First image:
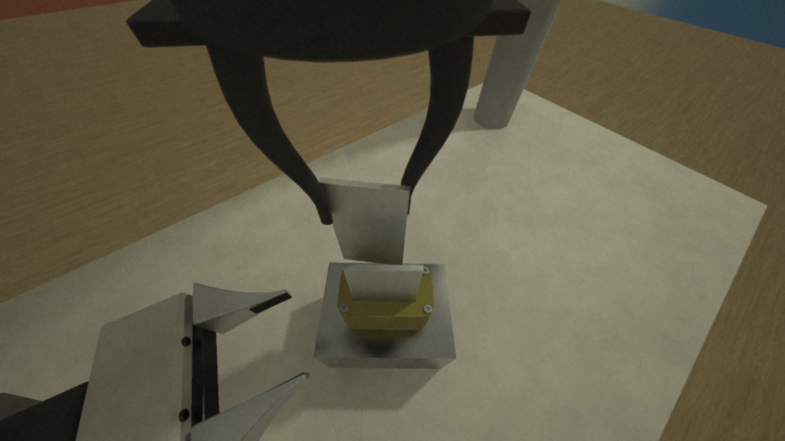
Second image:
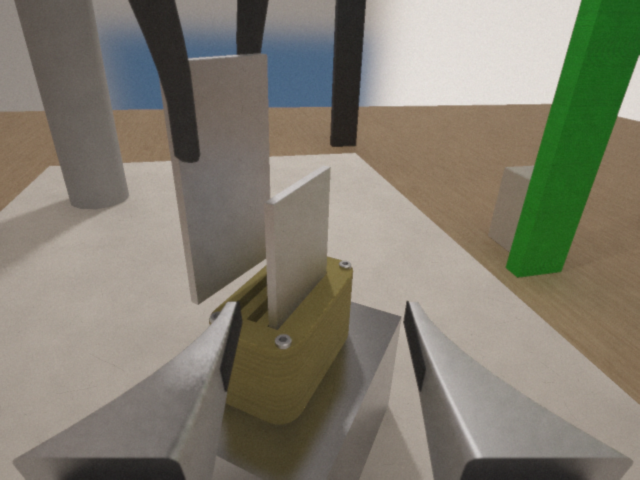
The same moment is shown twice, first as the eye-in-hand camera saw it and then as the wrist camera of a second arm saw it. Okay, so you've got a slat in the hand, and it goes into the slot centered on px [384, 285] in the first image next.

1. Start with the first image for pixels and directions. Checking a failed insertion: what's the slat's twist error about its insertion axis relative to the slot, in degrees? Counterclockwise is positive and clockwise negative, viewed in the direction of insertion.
-7°
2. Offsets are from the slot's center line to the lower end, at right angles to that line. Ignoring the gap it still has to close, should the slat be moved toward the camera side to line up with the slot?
Yes
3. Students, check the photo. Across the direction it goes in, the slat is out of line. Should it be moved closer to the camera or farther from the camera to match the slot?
Closer
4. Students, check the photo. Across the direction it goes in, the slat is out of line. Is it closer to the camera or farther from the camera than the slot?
Farther
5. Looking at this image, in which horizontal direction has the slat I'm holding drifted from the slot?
To the left.
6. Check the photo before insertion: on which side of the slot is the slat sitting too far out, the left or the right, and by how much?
The left, 7.6 mm
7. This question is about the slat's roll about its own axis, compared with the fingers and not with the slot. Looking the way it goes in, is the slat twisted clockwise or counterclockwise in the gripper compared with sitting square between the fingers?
It's twisted clockwise in the gripper.
